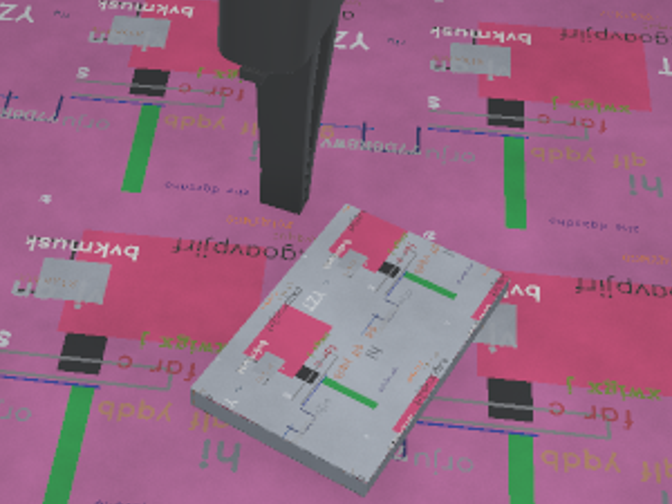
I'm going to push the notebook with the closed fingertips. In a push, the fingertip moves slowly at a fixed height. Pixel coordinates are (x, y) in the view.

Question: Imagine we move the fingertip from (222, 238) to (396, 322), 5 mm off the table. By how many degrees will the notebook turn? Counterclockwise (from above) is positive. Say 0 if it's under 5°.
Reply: -30

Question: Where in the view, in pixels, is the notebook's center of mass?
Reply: (354, 339)

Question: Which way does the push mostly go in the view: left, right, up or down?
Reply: right
